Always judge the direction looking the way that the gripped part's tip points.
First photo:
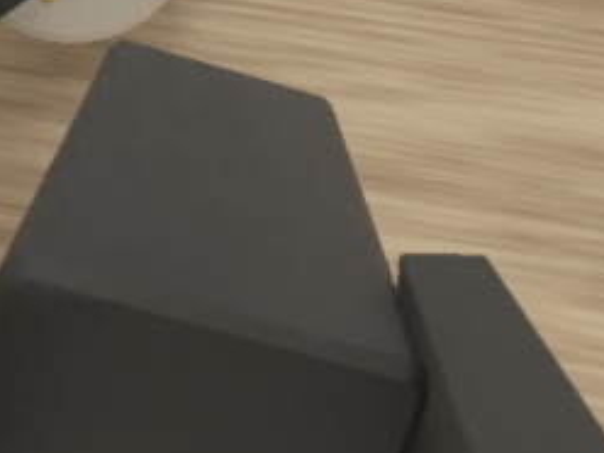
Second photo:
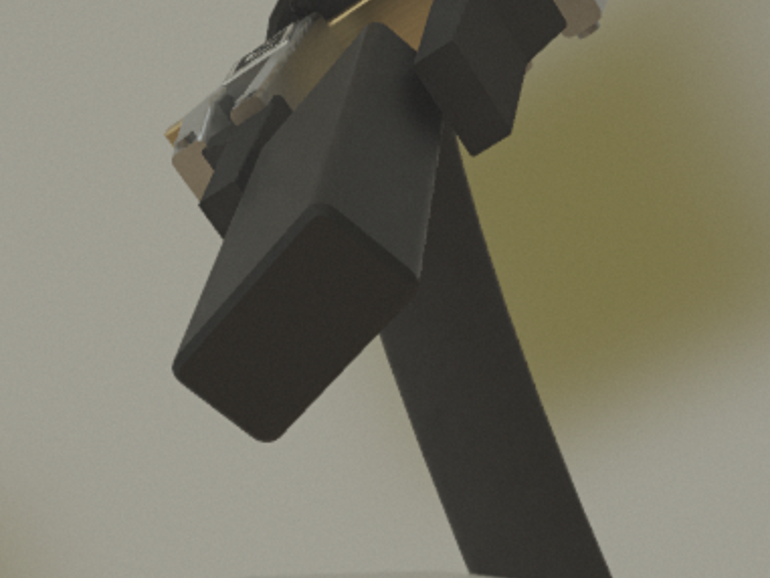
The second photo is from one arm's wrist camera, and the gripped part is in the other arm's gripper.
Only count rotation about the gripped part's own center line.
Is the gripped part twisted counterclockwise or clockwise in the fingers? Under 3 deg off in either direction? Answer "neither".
Clockwise
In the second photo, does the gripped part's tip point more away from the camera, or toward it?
Toward
